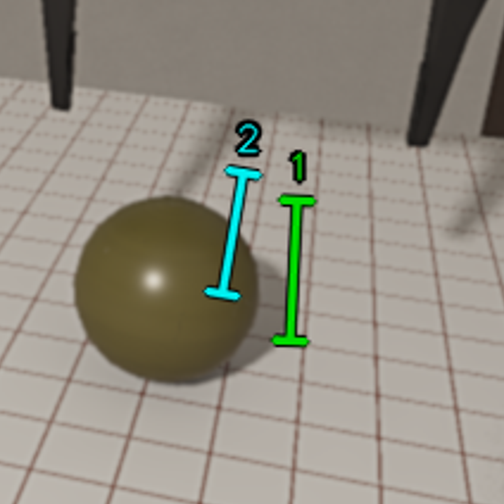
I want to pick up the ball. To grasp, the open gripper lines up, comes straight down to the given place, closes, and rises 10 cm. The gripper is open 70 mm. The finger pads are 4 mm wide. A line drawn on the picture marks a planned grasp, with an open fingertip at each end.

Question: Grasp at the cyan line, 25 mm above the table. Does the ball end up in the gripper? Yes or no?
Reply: No
